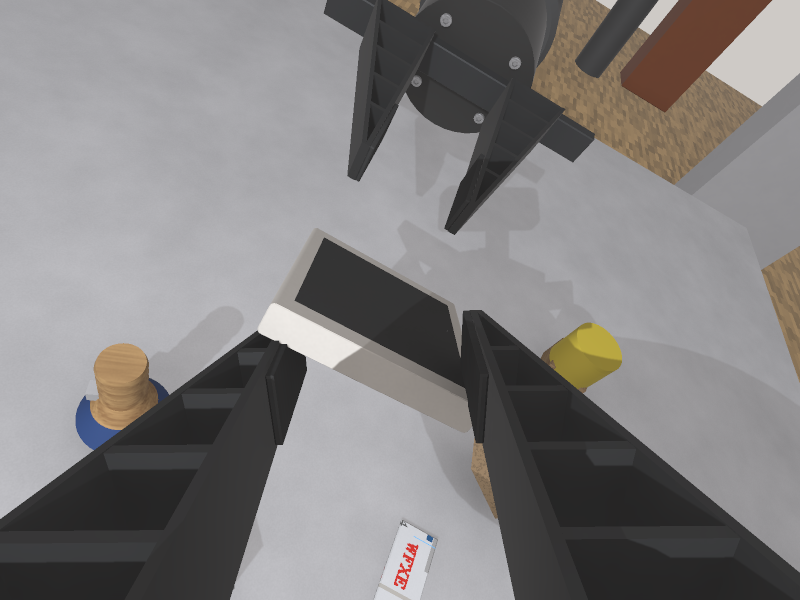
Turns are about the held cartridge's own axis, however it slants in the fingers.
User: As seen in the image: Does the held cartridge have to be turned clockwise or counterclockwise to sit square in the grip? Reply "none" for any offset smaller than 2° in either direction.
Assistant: Counterclockwise
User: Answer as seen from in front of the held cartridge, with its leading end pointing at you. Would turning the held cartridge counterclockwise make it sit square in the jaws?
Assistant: No
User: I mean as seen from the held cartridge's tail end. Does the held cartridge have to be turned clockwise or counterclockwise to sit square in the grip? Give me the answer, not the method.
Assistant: Counterclockwise
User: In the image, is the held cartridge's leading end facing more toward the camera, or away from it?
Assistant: Away
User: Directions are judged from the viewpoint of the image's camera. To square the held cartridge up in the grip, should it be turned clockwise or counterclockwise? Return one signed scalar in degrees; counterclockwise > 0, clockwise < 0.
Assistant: +31
